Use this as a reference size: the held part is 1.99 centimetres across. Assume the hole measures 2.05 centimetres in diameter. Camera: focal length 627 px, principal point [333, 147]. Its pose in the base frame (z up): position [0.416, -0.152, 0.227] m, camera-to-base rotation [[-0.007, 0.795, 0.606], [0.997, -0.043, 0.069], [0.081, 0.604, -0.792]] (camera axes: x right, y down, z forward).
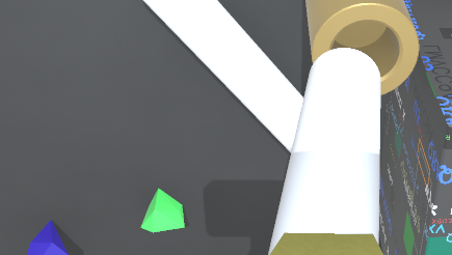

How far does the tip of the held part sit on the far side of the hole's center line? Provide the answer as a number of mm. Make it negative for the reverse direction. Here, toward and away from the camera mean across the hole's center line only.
-2

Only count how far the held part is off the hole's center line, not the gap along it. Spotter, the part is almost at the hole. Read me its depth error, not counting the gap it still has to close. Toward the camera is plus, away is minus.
+2 mm

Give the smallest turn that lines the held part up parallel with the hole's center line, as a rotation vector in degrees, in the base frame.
[-9, 4, 0]

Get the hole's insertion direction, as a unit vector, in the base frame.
[0.00, 0.00, -1.00]

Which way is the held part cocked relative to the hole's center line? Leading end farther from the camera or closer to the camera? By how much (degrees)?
6 degrees farther

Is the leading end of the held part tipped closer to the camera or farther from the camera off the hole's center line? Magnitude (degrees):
6 degrees farther

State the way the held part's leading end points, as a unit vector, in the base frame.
[0.07, 0.15, -0.99]

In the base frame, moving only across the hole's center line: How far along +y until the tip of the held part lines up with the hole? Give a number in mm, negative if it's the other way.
8

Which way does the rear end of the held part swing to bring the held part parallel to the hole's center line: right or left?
Right

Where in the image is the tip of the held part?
[344, 81]

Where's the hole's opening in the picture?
[365, 53]

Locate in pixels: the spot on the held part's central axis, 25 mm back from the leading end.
[339, 128]

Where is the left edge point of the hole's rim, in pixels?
[332, 61]

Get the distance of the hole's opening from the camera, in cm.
18.9 cm

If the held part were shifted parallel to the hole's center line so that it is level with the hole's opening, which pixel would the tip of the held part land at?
[339, 52]
